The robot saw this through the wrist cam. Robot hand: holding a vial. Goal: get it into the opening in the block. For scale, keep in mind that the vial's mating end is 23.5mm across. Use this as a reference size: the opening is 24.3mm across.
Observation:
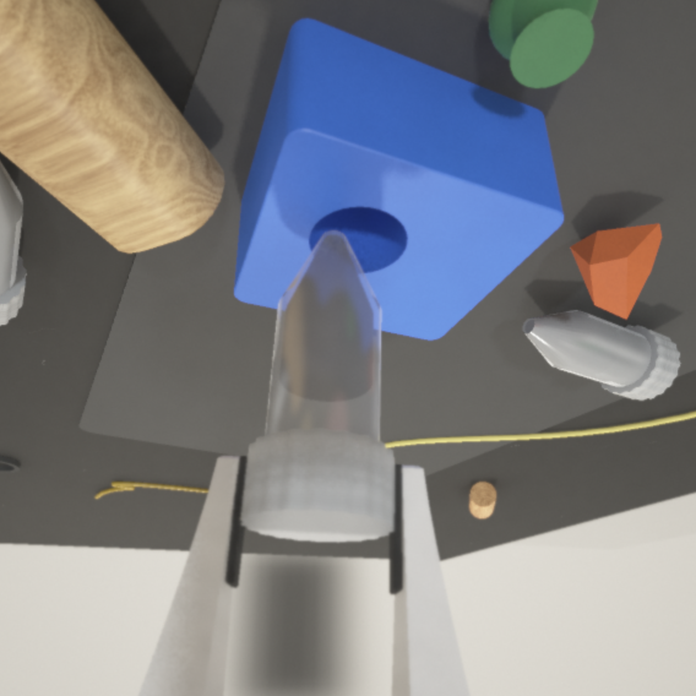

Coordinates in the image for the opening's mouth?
(358, 243)

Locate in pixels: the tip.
(334, 239)

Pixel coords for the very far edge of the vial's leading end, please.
(334, 247)

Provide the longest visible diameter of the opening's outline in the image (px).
99 px

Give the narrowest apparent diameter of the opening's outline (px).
67 px

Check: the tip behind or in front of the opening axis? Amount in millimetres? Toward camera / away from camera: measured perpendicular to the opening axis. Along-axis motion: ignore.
in front, 1.9 mm

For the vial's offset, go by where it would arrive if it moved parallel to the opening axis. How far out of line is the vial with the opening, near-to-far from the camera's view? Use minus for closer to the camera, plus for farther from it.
-1.9 mm

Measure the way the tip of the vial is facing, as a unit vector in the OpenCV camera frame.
[0.04, -0.92, 0.39]

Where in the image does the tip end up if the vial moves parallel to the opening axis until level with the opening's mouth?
(334, 238)

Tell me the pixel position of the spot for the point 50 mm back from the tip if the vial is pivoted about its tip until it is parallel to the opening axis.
(333, 432)

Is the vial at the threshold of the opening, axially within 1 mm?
yes

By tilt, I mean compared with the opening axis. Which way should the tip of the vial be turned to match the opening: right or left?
Left

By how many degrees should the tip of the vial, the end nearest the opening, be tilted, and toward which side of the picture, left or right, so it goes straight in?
2° to the left

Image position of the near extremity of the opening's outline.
(359, 206)

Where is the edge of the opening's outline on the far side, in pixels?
(357, 273)

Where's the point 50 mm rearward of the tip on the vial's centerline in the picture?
(323, 430)

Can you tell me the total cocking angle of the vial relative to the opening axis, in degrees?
3 degrees
